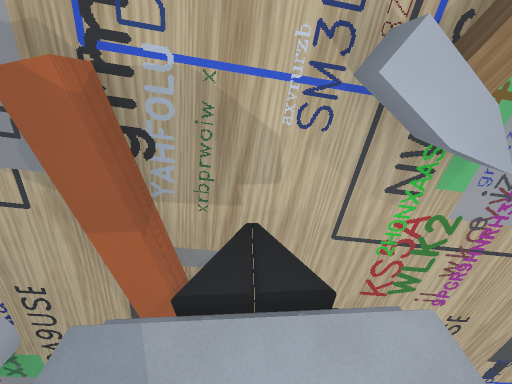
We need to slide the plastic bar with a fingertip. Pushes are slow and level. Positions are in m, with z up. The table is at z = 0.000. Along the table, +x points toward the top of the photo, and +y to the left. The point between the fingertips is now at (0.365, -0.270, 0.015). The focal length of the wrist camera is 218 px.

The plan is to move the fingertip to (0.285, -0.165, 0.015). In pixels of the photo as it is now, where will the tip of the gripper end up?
(113, 316)

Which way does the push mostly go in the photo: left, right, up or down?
left

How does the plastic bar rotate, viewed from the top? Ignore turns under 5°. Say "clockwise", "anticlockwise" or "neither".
clockwise
